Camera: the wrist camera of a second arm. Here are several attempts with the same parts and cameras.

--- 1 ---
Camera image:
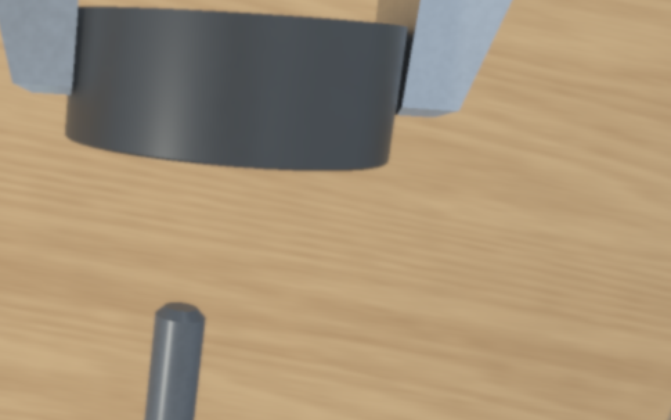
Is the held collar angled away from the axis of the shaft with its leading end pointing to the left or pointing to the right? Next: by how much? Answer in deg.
0°

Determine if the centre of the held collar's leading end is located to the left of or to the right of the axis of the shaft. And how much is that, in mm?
2.7 mm right

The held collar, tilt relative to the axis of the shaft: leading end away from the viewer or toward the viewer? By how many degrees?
0°
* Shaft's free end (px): (181, 306)

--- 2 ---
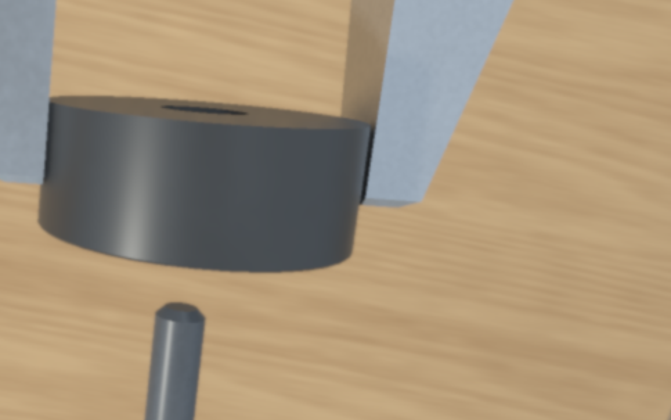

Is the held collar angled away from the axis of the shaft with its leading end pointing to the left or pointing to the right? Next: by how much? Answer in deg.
0°

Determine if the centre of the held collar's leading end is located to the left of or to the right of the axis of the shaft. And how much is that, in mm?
0.2 mm right

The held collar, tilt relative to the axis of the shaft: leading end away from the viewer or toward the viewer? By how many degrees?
0°
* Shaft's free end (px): (181, 306)

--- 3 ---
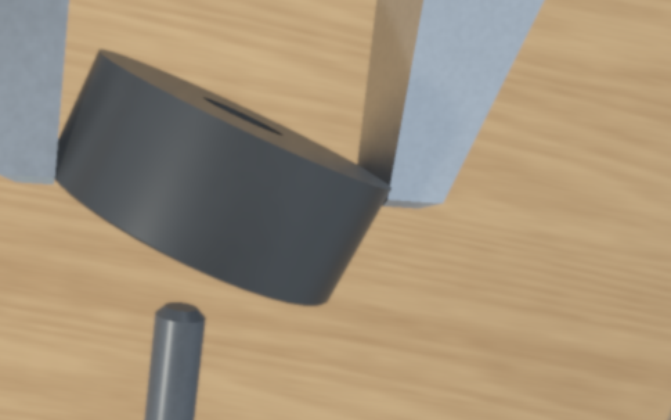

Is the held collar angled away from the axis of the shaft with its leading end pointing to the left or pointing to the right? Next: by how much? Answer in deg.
20° left

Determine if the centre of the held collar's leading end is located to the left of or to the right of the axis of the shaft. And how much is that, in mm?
0.4 mm left

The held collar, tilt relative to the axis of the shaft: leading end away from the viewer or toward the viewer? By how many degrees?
1° away
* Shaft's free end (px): (181, 306)

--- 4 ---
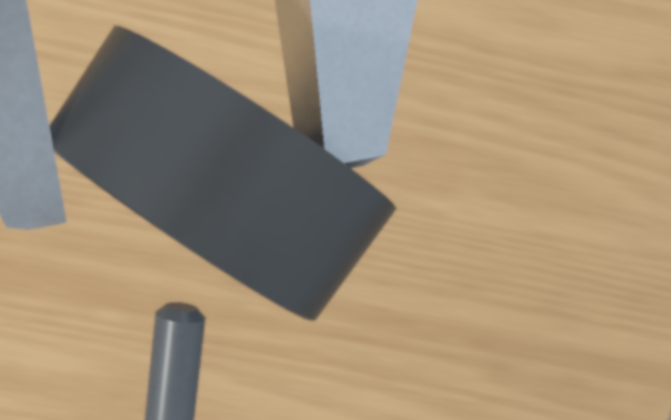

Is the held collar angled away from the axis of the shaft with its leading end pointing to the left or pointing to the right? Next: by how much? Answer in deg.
28° left

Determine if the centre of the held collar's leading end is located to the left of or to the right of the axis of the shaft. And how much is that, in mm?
1.6 mm left

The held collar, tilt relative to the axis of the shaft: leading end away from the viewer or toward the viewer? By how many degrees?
7° toward
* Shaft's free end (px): (181, 306)

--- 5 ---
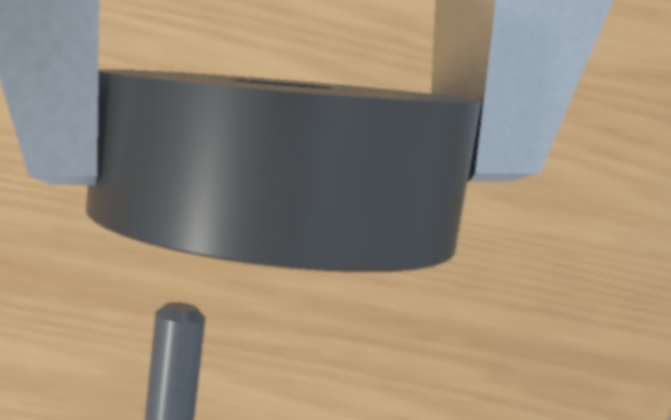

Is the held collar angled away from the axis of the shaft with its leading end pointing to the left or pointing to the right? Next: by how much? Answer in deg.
0°

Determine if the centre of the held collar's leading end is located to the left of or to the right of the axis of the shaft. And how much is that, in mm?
7.9 mm right

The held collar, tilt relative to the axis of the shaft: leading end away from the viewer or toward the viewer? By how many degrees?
0°
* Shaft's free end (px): (181, 306)

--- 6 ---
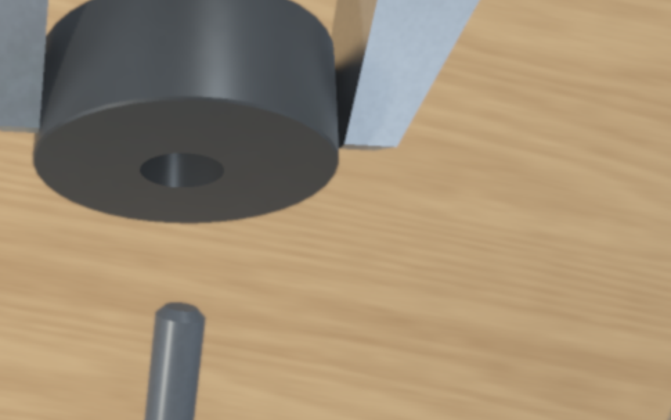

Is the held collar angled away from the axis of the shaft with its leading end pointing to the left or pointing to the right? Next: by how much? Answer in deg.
5° right

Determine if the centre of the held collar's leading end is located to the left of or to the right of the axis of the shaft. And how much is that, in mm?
1.7 mm left

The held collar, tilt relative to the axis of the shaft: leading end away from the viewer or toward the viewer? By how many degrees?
31° toward
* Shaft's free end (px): (181, 306)

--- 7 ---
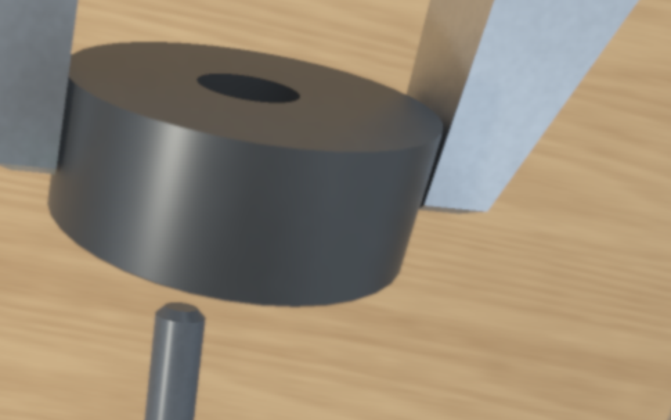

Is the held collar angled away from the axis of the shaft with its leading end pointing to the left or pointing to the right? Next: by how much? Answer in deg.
5° left

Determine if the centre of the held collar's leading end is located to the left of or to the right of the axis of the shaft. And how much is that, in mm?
3.3 mm right

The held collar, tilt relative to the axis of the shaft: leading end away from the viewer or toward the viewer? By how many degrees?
12° away
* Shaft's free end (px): (181, 306)

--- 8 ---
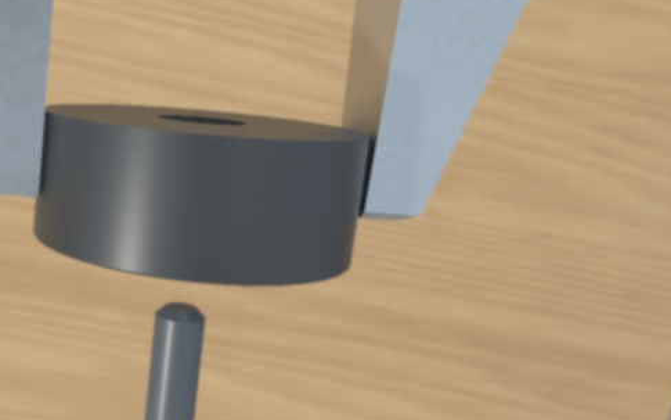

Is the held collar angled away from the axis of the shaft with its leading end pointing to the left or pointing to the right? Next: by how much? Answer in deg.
0°

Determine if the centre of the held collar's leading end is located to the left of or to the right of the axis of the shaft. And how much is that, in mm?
0.0 mm

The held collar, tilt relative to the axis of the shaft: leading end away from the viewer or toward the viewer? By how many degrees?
0°
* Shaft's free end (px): (181, 306)
